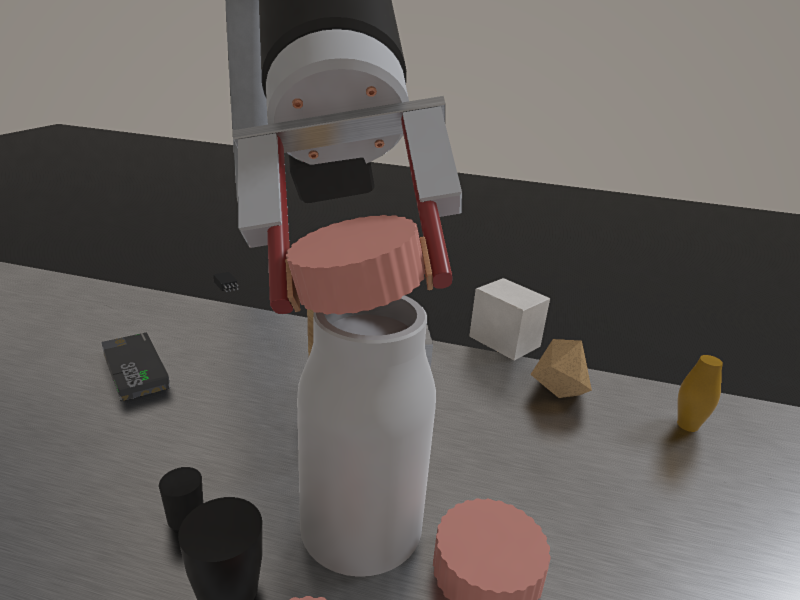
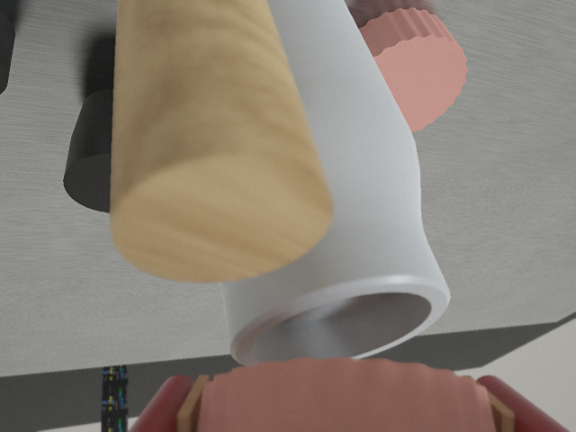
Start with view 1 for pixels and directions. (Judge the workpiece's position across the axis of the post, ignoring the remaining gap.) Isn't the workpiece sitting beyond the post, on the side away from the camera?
Yes

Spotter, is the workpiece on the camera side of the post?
No

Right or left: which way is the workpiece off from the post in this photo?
It's off to the left.

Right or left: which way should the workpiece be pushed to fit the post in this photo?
It should be pushed to the right.

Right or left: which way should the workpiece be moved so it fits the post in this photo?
right

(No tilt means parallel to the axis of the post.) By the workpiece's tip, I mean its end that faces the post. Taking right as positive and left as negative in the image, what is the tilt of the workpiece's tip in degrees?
14°

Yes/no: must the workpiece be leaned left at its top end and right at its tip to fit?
no
